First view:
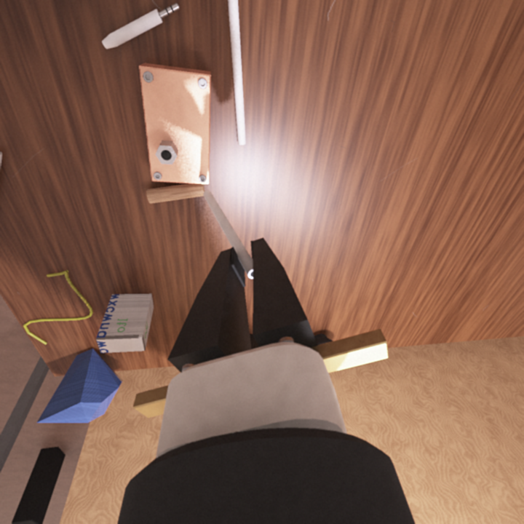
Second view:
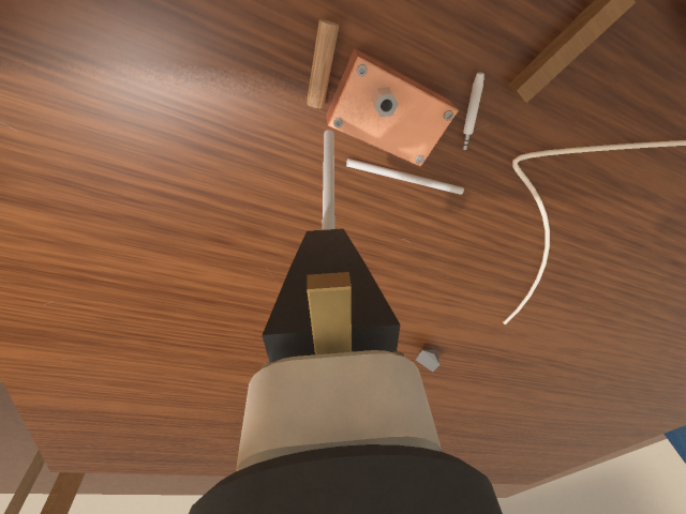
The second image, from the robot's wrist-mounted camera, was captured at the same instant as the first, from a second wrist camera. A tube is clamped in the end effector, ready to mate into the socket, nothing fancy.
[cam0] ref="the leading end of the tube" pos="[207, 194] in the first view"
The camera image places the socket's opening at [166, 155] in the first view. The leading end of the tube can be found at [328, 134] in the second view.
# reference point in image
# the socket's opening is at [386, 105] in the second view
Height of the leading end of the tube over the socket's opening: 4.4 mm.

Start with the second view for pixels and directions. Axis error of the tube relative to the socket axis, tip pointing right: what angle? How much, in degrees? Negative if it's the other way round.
7
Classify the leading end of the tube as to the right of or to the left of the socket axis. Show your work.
Tip at [328, 134], socket at [386, 105]
Gap along the axis ≈ 4.4 mm
Pushed straight in, it lands at [328, 131]
Its miss has a component of 62.8 px left
Scale that way ≈ 1.57 px/mm
Offset = 62.8 / 1.57 = 40.0 mm
Answer: Left
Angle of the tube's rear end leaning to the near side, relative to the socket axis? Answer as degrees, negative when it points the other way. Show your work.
Tip at [328, 134]
50 mm back along its center line: [328, 189]
If it were straight, that would be at [332, 172]
The difference has a component of 16.0 px to the far side
At about 1.63 px/mm, that's 16.0 / 1.63 = 9.8 mm
Its rear end leans asin(9.8 / 50) = 11° that way, so its tip points to the near side
Answer: -11
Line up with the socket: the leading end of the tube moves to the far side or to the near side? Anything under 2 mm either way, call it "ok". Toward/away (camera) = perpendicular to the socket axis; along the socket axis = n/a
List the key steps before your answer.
The second view: tip at [328, 134], socket at [386, 105]
The first view: tip at [207, 194], socket at [166, 155]
Let g be the gap along the axis, d the offset away from the second view's camera, and s the offset to the right in the second view
s ≈ -40.0 mm
In the second view it looks -3.8 mm out along the axis: 0.37 g + 0.9 d + 0.22 s = -3.8
In the first view it looks 14.9 mm out along the axis: 0.34 g - 0.84 d - 0.41 s = 14.9
Solving: g = 4.6 mm, d = 3.7 mm
Answer: Near side
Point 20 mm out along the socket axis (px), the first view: [163, 164]
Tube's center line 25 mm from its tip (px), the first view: [215, 207]
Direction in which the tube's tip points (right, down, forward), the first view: [-0.36, -0.56, 0.74]
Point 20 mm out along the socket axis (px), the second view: [392, 117]
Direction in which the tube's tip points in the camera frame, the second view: [-0.02, -0.83, 0.56]
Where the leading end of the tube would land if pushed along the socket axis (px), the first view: [207, 191]
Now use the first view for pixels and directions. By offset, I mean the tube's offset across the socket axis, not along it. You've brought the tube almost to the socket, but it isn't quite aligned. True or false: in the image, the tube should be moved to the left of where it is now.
True
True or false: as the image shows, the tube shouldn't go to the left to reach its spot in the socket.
False
